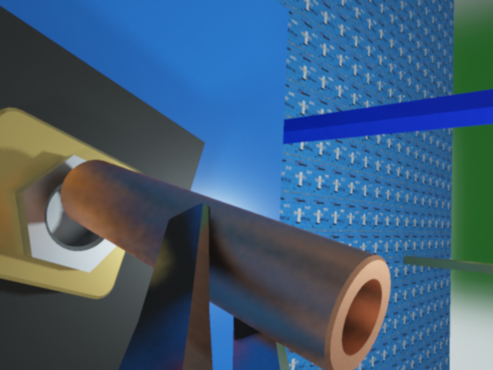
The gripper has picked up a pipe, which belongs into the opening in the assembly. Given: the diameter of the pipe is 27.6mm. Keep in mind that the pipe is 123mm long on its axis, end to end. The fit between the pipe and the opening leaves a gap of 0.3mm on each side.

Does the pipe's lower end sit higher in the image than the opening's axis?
yes
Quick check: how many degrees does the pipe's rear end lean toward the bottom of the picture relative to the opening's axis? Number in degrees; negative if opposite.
13
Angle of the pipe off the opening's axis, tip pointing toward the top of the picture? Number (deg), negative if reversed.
13
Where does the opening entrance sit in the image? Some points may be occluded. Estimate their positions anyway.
[81, 214]
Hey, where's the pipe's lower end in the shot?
[94, 192]
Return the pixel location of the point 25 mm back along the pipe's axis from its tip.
[125, 207]
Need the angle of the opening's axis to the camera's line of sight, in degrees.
27
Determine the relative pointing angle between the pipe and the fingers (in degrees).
49
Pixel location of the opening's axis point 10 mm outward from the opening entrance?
[93, 215]
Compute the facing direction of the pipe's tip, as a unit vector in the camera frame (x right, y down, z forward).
[-0.72, -0.21, 0.66]
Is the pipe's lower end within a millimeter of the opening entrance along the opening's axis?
no
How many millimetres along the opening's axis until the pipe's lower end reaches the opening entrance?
11.1 mm
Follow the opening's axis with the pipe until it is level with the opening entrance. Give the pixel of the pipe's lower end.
[81, 192]
